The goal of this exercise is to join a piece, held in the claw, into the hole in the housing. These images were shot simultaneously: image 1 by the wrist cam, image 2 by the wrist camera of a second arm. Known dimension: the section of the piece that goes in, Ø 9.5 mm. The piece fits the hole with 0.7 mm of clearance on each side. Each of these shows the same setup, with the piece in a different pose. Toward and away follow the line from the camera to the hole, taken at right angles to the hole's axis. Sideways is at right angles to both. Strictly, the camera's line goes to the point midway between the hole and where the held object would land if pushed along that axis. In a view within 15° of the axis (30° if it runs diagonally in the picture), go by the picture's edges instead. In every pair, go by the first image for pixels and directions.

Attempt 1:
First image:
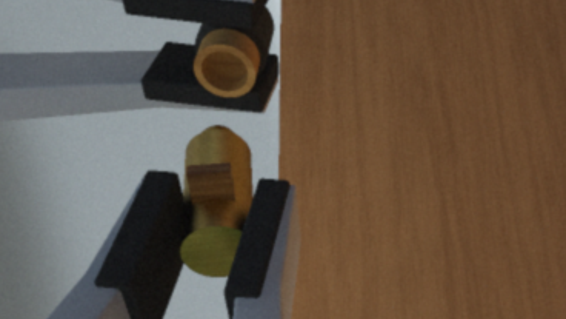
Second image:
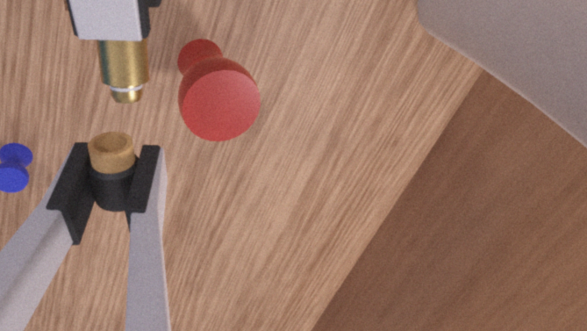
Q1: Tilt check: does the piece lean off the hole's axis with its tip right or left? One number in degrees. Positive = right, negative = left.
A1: -9

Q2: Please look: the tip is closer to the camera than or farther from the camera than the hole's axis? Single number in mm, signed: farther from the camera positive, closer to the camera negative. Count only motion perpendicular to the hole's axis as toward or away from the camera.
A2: +6.8
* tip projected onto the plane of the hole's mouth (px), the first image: (230, 98)
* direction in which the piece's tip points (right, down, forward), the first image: [-0.19, -0.71, 0.68]
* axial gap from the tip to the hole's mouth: 15.9 mm

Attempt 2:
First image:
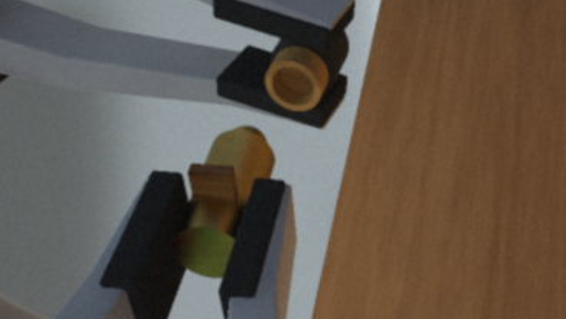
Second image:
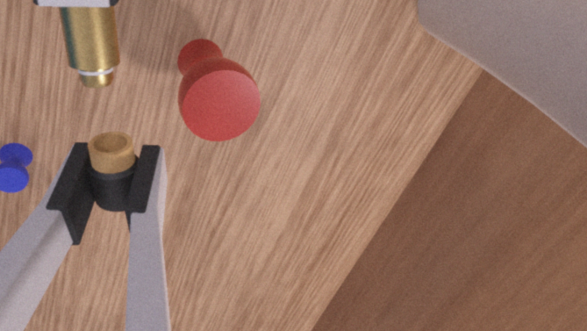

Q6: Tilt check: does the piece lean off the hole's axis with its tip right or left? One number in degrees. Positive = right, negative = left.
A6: -7
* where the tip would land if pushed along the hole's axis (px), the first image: (280, 85)
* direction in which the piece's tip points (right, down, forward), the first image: [0.05, -0.71, 0.70]
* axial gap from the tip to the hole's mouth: 22.7 mm

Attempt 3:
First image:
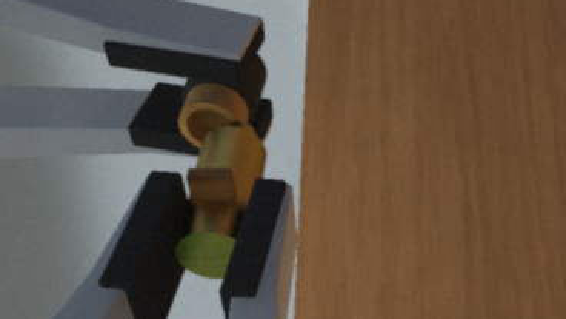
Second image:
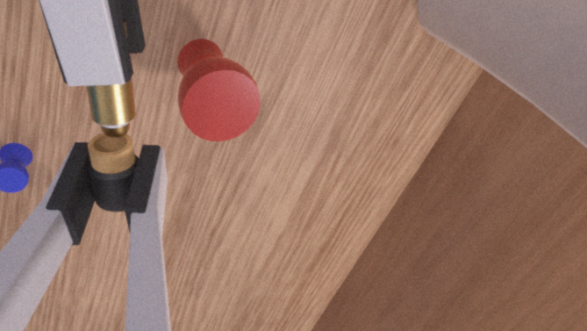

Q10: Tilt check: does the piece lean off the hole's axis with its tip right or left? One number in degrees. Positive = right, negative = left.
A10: -4
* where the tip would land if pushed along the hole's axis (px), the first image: (238, 132)
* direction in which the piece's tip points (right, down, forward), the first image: [-0.03, -0.76, 0.65]
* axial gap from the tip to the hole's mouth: 0.4 mm

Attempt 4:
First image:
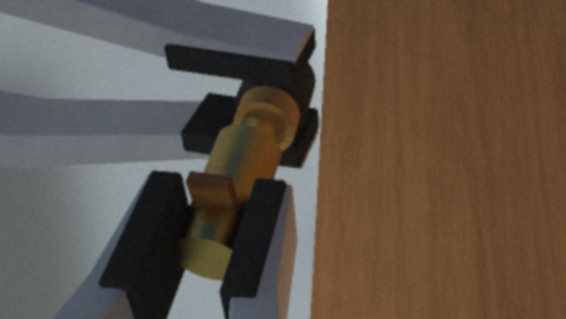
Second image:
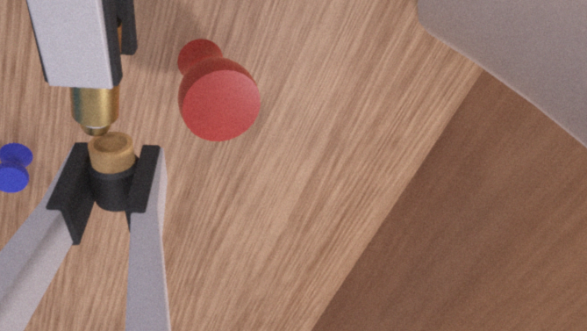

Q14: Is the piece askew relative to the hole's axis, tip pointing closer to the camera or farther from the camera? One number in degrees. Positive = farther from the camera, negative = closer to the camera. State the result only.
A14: -11

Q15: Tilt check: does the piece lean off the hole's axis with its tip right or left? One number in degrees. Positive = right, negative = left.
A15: 0

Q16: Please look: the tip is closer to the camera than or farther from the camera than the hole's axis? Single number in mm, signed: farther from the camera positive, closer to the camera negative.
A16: -3.6
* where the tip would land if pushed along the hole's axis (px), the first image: (261, 114)
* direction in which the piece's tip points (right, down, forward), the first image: [0.13, -0.80, 0.59]
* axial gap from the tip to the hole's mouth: 5.4 mm

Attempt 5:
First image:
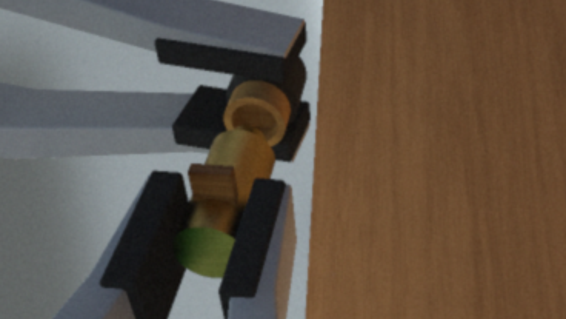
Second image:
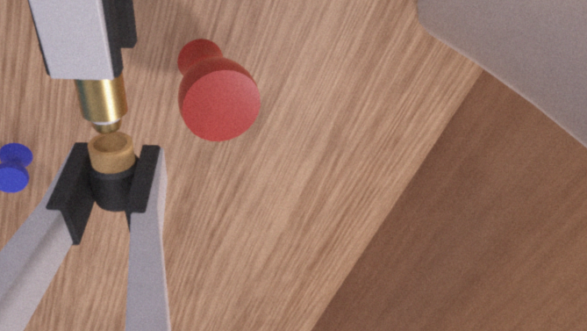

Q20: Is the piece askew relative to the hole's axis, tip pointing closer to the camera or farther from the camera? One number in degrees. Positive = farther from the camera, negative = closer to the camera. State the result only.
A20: 0

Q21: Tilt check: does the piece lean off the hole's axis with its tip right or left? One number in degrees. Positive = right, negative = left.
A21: 0

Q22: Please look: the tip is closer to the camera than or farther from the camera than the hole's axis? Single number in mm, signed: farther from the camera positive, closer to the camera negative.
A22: 0.0
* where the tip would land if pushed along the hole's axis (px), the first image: (254, 123)
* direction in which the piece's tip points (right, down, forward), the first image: [0.05, -0.71, 0.70]
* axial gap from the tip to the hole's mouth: 5.9 mm
